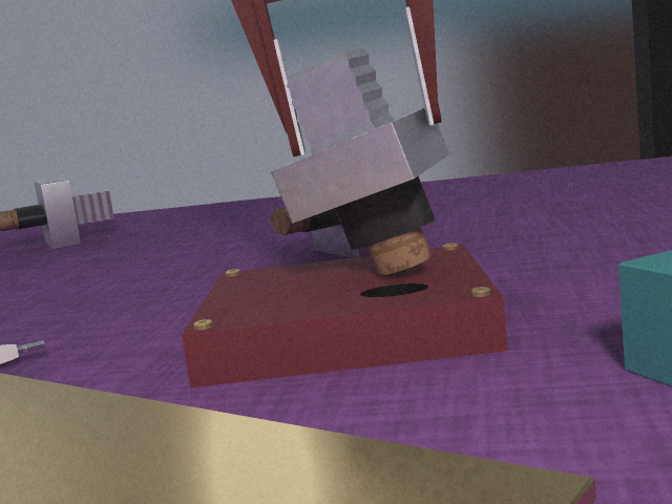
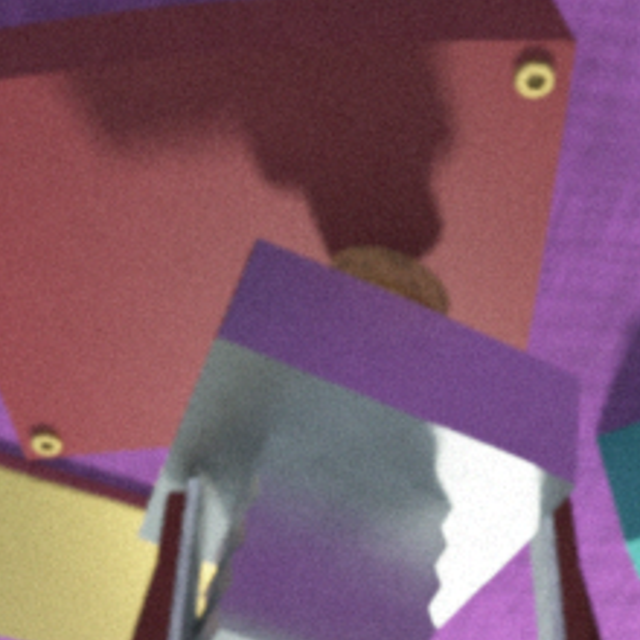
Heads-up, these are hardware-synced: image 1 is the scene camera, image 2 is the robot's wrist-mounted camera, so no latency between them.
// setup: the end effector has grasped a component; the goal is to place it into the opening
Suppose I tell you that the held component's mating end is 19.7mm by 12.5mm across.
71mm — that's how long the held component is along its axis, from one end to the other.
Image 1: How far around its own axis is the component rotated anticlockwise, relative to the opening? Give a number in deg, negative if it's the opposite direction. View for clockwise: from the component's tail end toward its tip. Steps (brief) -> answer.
Across its tip, its midline runs from (380, 273) to (430, 258)
Matched to the opening, that would run from (379, 276) to (431, 255)
So it's rolled about 22° clockwise
=> -22
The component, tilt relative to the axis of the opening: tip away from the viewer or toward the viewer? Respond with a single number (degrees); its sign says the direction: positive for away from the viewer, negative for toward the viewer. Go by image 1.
-2
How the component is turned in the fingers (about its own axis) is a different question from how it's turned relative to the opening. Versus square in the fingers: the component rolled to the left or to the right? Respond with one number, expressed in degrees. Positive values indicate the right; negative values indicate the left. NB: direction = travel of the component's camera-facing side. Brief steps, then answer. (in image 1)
Across its tip, its midline runs from (380, 273) to (430, 258)
Square in the fingers, that would run from (379, 276) to (431, 255)
So it's rolled about 22° to the left
=> -22
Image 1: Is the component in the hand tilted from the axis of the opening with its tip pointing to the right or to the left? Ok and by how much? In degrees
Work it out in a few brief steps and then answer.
Tip at (405, 265)
50 mm back along its center line: (348, 124)
If it were straight, that would be at (388, 114)
The difference has a component of 40.9 px to the left
At about 3.11 px/mm, that's 40.9 / 3.11 = 13.2 mm
Its tail end leans asin(13.2 / 50) = 15° that way, so its tip points to the right
=> Right, 15°
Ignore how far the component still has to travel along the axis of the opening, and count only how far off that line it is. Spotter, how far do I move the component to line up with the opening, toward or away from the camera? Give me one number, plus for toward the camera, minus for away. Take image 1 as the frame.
+17.9 mm
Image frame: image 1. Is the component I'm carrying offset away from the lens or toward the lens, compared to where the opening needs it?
It's offset away from the lens.
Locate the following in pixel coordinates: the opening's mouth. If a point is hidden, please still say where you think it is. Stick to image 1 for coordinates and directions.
(394, 290)
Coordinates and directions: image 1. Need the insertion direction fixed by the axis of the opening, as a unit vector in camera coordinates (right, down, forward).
[0.12, 0.97, 0.19]
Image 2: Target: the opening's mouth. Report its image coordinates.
(356, 348)
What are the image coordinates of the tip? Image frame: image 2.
(390, 282)
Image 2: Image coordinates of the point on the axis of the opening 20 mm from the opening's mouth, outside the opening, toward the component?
(368, 440)
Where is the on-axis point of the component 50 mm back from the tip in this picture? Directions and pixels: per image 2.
(328, 543)
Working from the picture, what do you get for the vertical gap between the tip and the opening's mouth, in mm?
3.3 mm
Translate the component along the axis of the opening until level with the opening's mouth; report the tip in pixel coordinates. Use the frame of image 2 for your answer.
(388, 267)
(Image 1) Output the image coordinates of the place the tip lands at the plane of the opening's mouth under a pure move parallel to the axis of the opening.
(406, 275)
